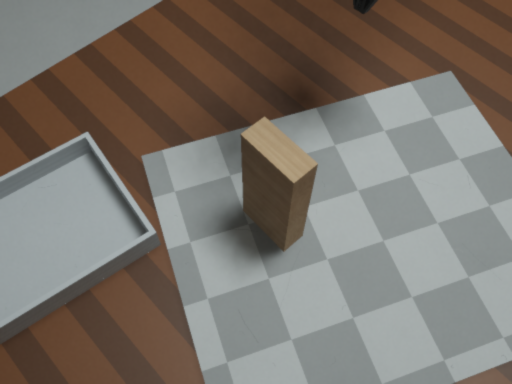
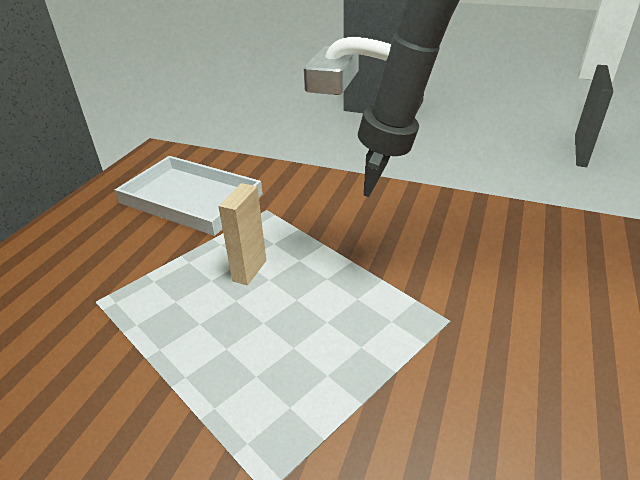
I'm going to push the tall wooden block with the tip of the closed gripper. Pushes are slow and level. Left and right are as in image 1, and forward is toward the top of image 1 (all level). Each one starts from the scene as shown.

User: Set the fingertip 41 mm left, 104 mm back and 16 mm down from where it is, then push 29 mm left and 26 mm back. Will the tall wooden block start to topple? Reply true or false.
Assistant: true

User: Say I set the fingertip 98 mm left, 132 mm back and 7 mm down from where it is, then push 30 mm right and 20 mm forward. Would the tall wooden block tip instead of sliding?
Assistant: Yes

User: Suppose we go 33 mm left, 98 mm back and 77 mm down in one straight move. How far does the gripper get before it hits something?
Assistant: All the way

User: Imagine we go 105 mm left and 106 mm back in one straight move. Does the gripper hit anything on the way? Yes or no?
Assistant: No

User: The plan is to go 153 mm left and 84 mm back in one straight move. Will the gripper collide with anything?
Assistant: No.
